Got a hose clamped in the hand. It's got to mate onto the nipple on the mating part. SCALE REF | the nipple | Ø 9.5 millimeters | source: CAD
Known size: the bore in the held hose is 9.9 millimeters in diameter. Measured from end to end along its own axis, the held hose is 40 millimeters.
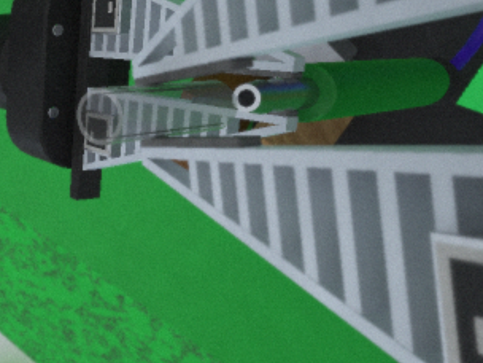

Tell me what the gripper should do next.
Shift the hose 1 mm toward the top of the picture and 3 mm to the far side. Then slide it straight on.
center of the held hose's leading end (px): x=213, y=105
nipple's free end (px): x=246, y=98
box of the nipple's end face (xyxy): [232, 84, 260, 112]
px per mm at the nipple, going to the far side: 3.8
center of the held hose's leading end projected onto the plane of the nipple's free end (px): x=259, y=100
